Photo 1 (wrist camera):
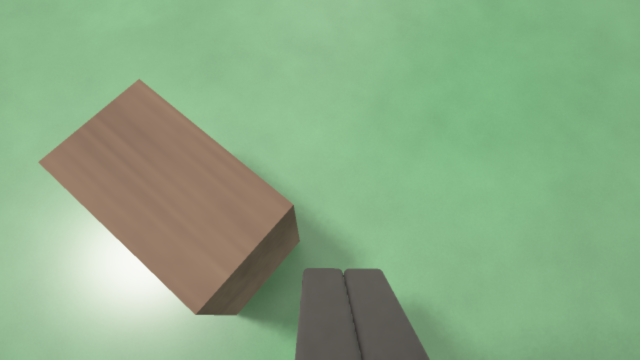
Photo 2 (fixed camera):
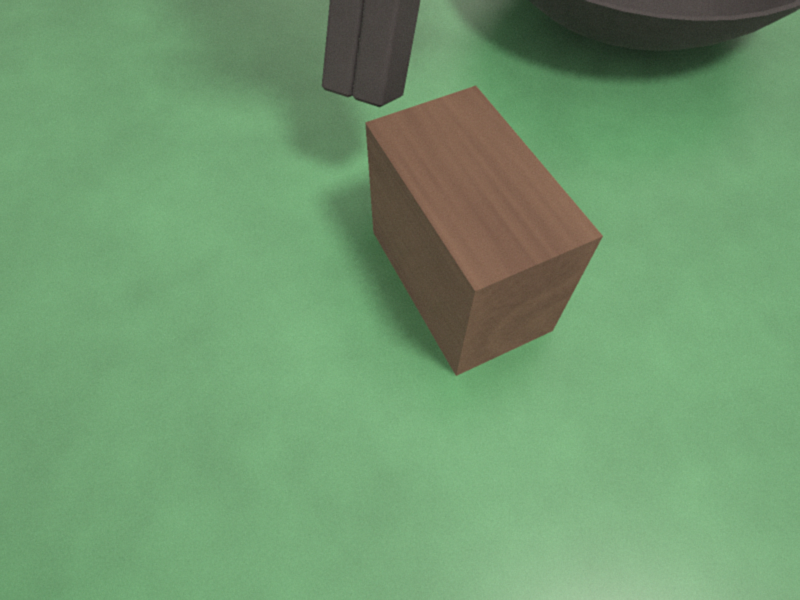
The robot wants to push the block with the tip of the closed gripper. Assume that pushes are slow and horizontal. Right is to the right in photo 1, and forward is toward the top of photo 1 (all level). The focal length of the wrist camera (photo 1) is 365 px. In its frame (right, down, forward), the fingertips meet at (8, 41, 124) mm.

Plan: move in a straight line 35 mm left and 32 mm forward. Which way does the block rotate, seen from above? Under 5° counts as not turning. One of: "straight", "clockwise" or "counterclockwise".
counterclockwise

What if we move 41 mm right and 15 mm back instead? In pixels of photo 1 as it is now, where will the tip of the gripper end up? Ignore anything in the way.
(467, 348)

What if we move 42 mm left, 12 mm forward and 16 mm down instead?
(232, 271)

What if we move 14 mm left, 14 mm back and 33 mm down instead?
(303, 338)

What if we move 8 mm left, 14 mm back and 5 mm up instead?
(319, 344)
